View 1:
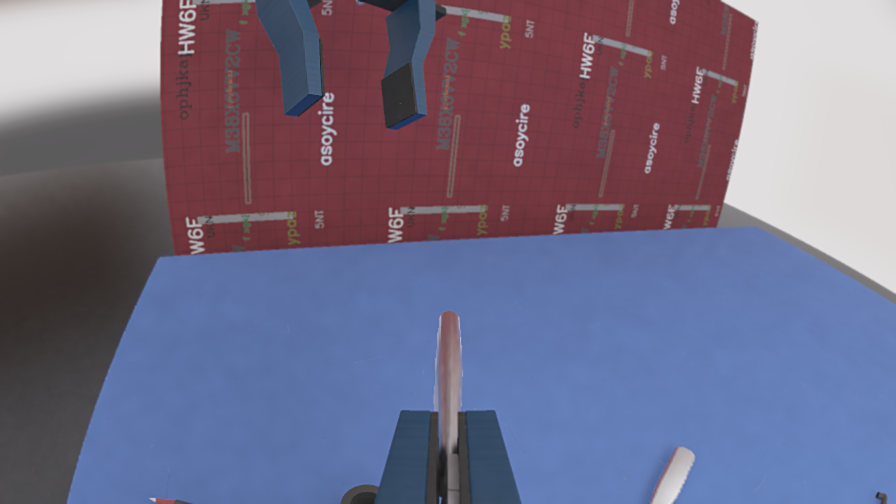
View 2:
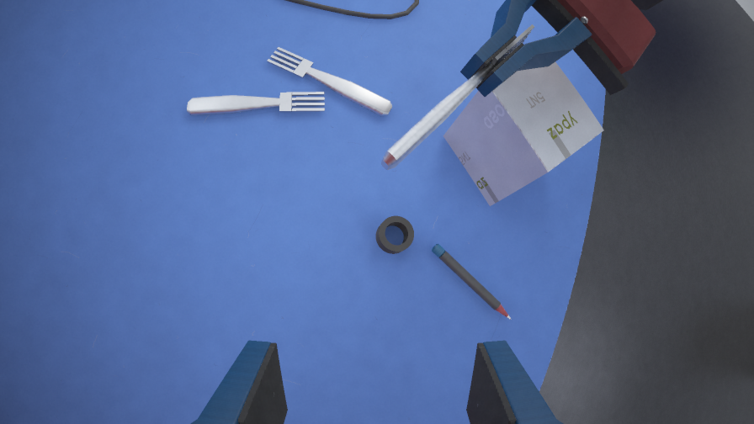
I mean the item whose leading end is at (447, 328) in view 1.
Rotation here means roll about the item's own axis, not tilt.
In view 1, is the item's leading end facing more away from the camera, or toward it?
away
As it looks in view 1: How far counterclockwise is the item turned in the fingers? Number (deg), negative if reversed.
-6
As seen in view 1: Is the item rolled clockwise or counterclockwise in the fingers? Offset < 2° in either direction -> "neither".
clockwise
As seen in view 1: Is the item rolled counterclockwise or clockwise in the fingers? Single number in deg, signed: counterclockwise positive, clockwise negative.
-6
